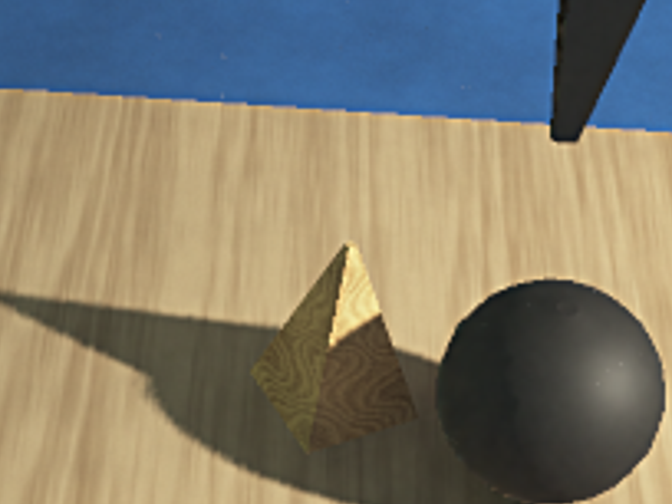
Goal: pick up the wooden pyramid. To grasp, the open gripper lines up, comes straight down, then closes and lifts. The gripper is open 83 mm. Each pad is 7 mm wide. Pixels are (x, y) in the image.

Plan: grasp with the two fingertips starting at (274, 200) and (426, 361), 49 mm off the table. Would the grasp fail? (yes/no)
no
